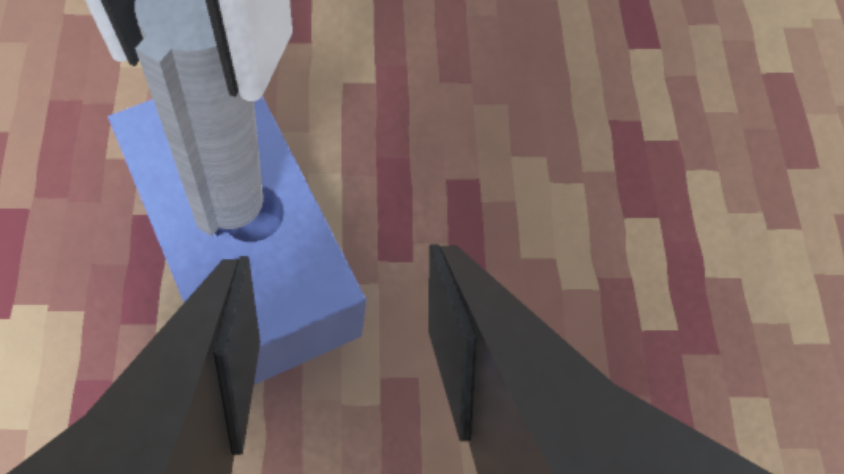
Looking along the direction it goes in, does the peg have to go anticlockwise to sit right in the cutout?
No
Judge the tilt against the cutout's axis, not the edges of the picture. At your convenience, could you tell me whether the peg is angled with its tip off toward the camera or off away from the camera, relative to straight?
Away
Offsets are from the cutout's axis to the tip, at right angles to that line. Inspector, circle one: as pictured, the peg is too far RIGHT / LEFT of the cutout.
Left
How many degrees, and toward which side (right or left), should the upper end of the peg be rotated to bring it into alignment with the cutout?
3° to the left
